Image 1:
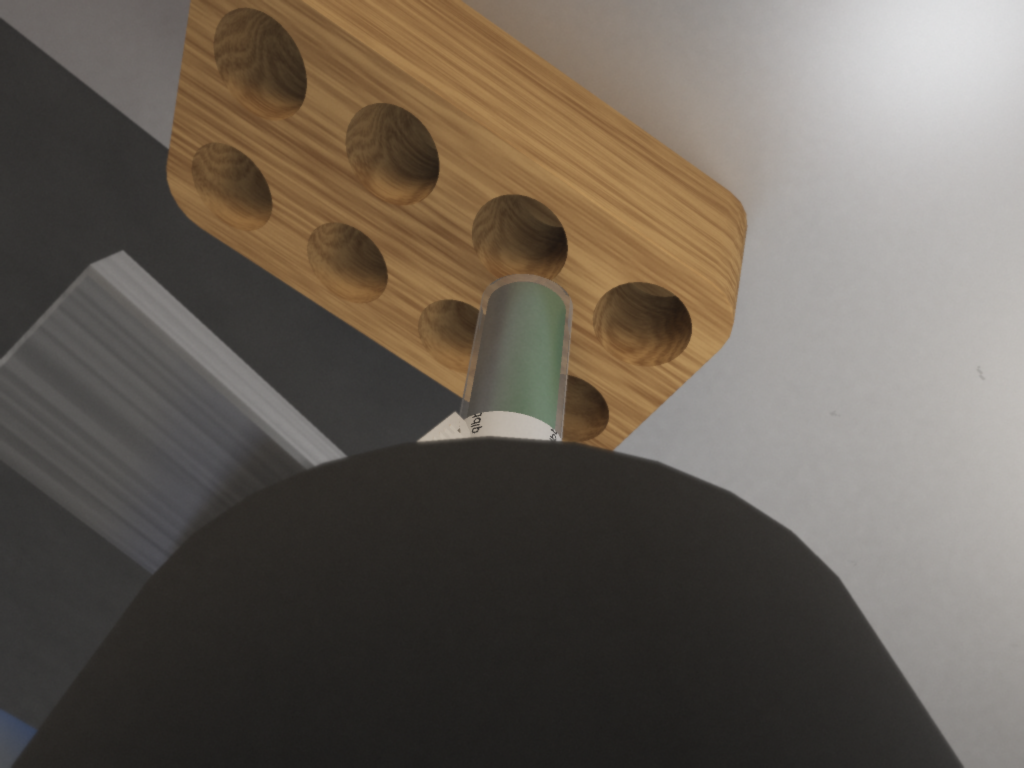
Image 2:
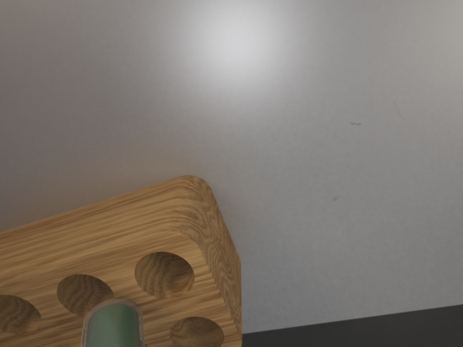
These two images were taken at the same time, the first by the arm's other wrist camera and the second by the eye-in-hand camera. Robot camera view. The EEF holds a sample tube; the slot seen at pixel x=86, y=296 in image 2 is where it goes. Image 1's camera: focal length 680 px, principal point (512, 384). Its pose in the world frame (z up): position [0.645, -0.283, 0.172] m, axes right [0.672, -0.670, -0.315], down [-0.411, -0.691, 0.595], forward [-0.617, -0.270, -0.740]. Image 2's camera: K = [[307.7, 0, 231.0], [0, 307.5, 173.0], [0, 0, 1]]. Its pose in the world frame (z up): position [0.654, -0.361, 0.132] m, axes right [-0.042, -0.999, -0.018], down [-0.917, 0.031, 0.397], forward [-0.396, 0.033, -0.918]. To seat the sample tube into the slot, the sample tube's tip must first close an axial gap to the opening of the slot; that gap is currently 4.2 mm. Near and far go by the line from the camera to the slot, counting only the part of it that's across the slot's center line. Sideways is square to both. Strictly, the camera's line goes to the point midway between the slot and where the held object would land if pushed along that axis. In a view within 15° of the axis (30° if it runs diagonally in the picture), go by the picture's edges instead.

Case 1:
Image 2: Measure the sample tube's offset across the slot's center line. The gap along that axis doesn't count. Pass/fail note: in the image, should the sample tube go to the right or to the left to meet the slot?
To the left
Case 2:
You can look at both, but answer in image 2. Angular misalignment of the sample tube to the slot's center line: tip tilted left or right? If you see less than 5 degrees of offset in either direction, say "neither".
left
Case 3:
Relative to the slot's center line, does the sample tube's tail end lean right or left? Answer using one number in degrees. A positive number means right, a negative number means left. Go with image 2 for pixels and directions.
18
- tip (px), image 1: (527, 303)
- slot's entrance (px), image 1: (518, 242)
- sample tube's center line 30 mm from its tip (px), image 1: (511, 419)
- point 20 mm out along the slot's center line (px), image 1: (486, 289)
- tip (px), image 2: (113, 317)
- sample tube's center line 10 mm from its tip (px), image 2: (113, 341)
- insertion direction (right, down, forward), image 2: [0.02, -0.40, 0.92]
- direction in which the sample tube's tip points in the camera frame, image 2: [-0.31, -0.41, 0.86]
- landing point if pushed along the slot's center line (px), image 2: (118, 308)
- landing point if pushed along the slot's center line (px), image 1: (533, 294)
